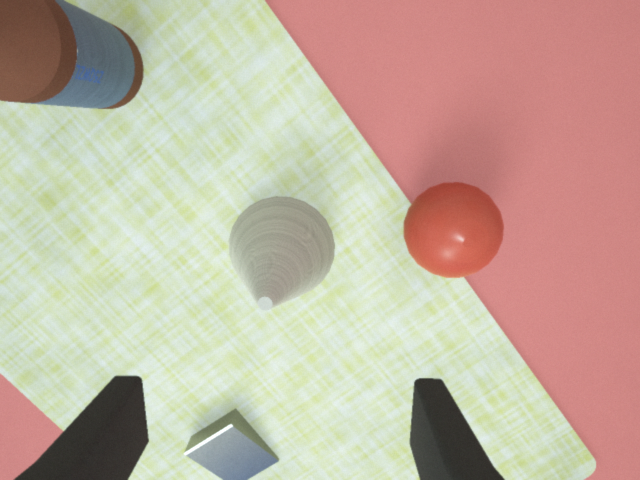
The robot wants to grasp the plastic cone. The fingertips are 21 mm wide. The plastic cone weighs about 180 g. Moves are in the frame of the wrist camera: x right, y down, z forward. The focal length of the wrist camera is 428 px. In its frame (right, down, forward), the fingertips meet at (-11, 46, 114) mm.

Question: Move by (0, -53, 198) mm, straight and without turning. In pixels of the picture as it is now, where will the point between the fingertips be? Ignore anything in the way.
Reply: (304, 230)

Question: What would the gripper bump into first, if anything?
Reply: The plastic cone
